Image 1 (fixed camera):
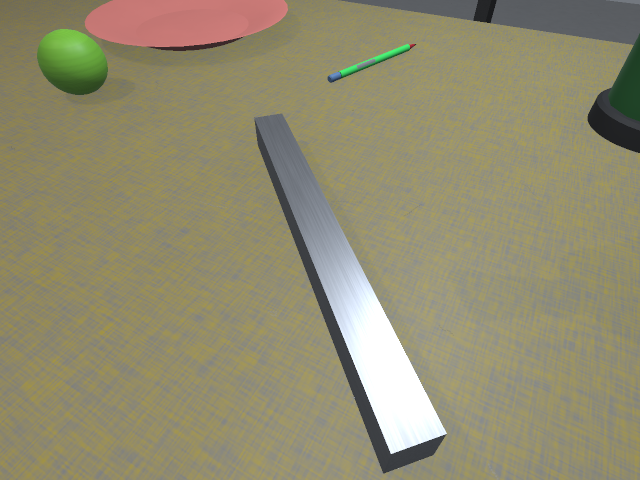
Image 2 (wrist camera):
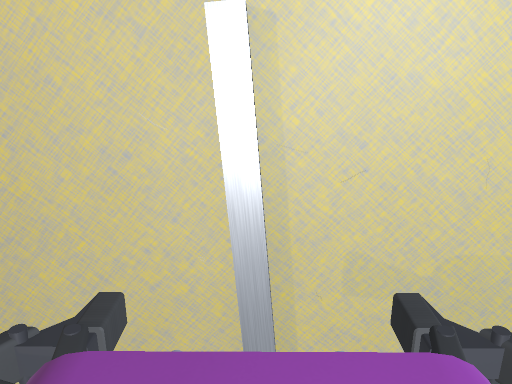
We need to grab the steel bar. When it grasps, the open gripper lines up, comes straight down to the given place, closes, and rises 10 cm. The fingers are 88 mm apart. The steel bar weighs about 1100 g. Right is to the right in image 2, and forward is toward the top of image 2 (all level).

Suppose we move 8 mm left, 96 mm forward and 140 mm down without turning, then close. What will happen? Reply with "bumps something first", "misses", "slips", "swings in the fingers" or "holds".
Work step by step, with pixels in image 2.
Open fingertips: (170, 31) and (320, 30)
Their height above the table: 9 mm
Way in: clear.
The fingers overlap it by 16 mm from their tips.
Width at the pads: 22 mm
Once gripped, the pads press on it head-on.
Weight: about 1100 g
Center of mass: (246, 211), 111 mm horizontally from the middle of where it's gripped
That's more twist than the pads can resist.
Answer: swings in the fingers
